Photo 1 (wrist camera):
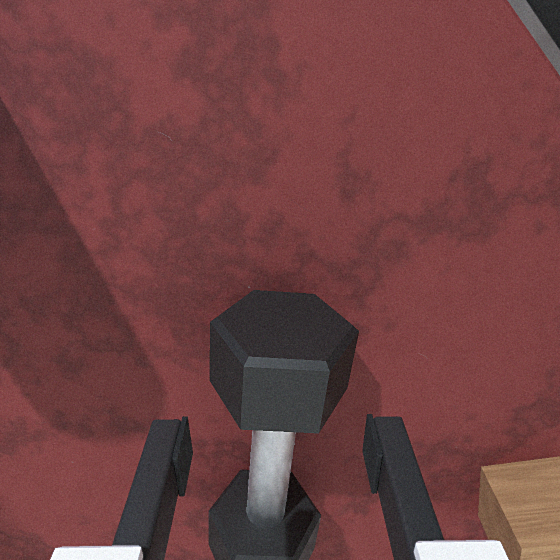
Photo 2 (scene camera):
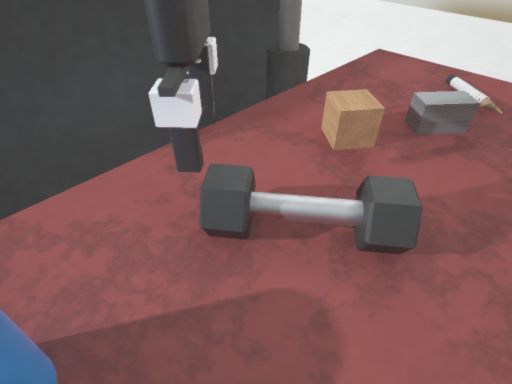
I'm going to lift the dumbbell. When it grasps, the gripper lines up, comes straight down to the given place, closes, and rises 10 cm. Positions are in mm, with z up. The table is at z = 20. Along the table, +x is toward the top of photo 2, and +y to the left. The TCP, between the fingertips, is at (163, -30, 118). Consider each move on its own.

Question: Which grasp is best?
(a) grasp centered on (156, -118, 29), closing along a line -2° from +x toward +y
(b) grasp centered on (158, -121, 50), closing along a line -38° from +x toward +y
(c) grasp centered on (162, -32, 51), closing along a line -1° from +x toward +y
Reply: (a)
